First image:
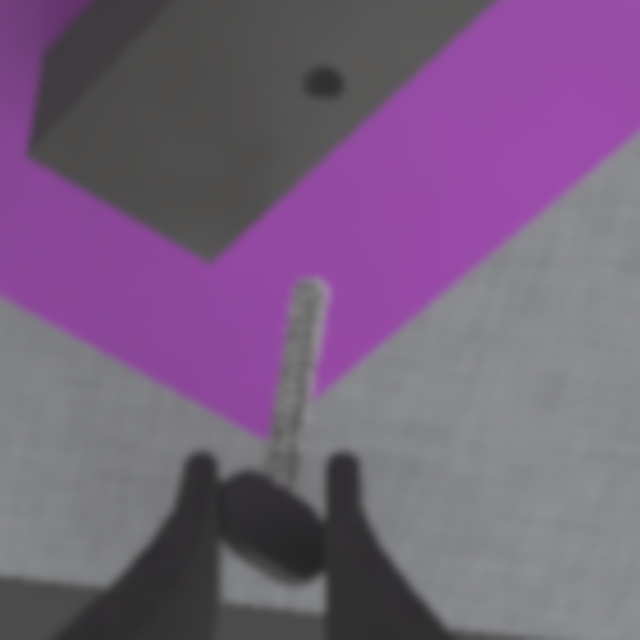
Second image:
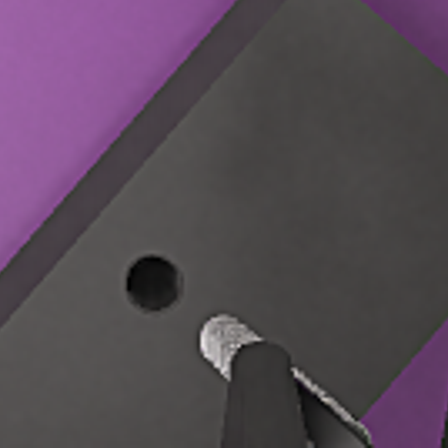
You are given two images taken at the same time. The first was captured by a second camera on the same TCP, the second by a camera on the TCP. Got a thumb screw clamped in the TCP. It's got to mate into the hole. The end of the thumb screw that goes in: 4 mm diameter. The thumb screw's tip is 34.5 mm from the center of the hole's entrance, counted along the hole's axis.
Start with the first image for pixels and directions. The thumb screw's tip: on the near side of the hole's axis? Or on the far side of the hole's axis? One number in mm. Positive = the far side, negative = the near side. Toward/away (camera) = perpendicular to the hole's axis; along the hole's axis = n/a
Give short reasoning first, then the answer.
The first image: tip at [311, 289], hole at [323, 84]
The second image: tip at [223, 340], hole at [154, 284]
Let g be the gap along the axis, d the offset away from the first image's camera, and s the offset to the right in the first image
s ≈ -1.4 mm
In the first image it looks 23.2 mm out along the axis: 0.61 g + 0.79 d = 23.2
In the second image it looks 6.2 mm out along the axis: 0.22 g - 0.83 d - 0.51 s = 6.2
Solving: g = 34.7 mm, d = 2.6 mm
Answer: 2.6
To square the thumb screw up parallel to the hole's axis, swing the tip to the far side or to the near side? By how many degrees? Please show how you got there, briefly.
If it were straight, the thumb screw would be seen about 44° from end-on
It's seen about 44° from end-on
Its tail end leans 44 - 44 = 0°
Answer: 0 deg
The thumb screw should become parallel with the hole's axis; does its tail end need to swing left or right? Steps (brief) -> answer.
Tip at [311, 289]
30 mm back along its center line: [277, 490]
If it were straight, that would be at [310, 492]
The difference has a component of 32.3 px left
At about 9.74 px/mm, that's 32.3 / 9.74 = 3.3 mm
Its tail end leans asin(3.3 / 30) = 6° that way, so its tip points right
Answer: Right
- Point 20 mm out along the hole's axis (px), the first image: [323, 188]
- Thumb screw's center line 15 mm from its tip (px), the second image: [276, 388]
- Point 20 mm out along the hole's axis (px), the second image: [180, 331]
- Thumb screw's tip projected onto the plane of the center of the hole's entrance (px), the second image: [169, 257]
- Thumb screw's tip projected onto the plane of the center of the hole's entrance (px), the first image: [312, 100]
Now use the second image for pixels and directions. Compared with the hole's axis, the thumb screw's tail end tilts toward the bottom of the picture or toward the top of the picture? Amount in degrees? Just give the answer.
0 deg
